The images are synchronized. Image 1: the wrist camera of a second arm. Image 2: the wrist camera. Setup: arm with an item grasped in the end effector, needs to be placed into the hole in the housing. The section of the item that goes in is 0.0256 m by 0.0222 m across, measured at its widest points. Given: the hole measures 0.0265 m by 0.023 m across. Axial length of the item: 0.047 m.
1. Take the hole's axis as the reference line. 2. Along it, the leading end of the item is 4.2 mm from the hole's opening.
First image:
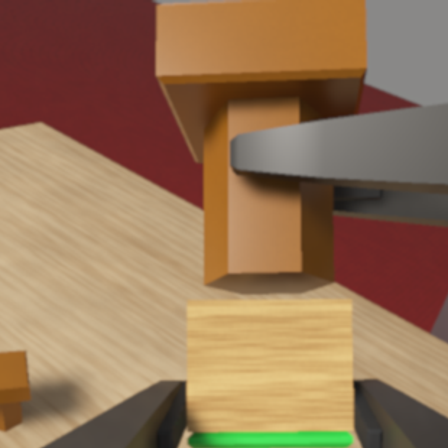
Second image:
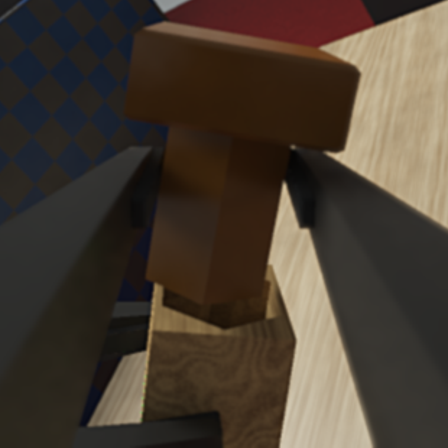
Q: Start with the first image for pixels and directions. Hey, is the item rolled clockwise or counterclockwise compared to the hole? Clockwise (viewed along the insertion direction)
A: clockwise
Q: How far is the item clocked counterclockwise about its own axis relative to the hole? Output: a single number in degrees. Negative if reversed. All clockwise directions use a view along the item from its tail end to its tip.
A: -4
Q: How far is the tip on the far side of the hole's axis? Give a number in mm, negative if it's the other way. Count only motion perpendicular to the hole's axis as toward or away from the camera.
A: -3.6
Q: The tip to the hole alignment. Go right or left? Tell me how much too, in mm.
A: 0.0 mm
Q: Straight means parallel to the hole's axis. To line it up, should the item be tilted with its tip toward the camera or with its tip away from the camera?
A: Tilt it 2° with its tip away from the camera.
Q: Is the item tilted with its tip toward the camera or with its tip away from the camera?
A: It's tilted 2° with its tip toward the camera.
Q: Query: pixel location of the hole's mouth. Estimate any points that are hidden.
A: (268, 307)
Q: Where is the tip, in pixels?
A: (268, 284)
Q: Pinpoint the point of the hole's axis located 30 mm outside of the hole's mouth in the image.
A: (267, 160)
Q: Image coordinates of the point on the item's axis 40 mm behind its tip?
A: (267, 88)
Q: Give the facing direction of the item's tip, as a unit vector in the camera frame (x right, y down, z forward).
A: [0.01, 1.00, -0.09]
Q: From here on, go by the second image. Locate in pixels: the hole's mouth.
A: (220, 292)
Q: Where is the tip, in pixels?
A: (204, 272)
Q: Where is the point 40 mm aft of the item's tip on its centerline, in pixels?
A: (239, 75)
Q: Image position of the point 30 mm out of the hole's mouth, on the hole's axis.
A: (239, 148)
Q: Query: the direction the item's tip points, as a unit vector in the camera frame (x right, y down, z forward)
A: [-0.17, 0.97, 0.16]
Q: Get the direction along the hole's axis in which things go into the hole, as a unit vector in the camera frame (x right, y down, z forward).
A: [-0.13, 0.98, 0.17]
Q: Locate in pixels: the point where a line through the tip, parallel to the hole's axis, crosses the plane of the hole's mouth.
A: (202, 291)
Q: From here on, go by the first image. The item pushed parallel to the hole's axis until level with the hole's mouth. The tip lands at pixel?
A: (268, 305)
